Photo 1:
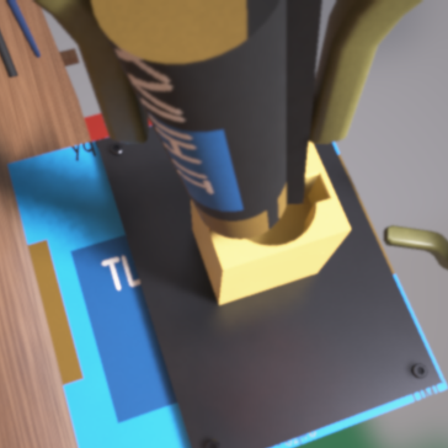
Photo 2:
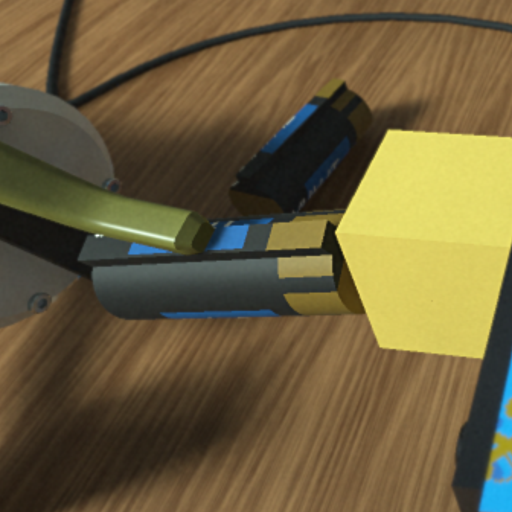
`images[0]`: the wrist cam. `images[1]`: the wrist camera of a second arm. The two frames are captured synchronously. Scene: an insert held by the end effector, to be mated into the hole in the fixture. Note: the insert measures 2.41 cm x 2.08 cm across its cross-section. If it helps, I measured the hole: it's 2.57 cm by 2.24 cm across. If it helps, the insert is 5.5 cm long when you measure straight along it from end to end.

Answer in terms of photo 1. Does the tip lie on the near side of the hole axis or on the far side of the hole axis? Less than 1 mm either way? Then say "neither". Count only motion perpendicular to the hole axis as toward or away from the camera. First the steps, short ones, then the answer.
Photo 1: tip at (241, 195), hole at (269, 201)
Photo 2: tip at (362, 260), hole at (384, 240)
Let g be the gap along the axis, d the offset away from photo 1's camera, and s the offset to the right in photo 1
s ≈ -6.7 mm
In photo 1 it looks -0.4 mm out along the axis: 0.47 g + 0.88 d + 0.06 s = -0.4
In photo 2 it looks 3.7 mm out along the axis: 0.93 g - 0.05 d + 0.36 s = 3.7
Solving: g = 6.4 mm, d = -3.4 mm
So: Near side

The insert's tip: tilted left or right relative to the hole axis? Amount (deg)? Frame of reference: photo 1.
Right, 9°

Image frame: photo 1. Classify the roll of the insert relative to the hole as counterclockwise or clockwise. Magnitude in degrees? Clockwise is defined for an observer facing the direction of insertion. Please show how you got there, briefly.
Across its tip, its midline runs from (188, 198) to (295, 192)
Matched to the hole, that would run from (191, 214) to (291, 176)
So it's rolled about 19° clockwise
So: Clockwise, 19°

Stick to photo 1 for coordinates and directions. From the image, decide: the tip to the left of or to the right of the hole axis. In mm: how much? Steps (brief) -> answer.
Tip at (241, 195), hole at (269, 201)
Gap along the axis ≈ 6.3 mm
Pushed straight in, it lands at (239, 208)
Its miss has a component of 28.0 px left
Scale that way ≈ 4.16 px/mm
Offset = 28.0 / 4.16 = 6.7 mm
So: Left, 6.7 mm

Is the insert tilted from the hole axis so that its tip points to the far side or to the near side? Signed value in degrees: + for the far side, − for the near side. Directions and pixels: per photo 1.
6

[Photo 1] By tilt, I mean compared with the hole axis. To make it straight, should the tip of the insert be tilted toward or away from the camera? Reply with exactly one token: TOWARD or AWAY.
TOWARD
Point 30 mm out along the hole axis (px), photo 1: (292, 122)
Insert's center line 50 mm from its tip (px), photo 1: (197, 15)
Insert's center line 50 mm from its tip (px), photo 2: (156, 270)
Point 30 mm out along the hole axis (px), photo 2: (235, 227)
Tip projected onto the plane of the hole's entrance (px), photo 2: (393, 263)

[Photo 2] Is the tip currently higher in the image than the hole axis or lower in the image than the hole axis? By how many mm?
Lower, 4.3 mm
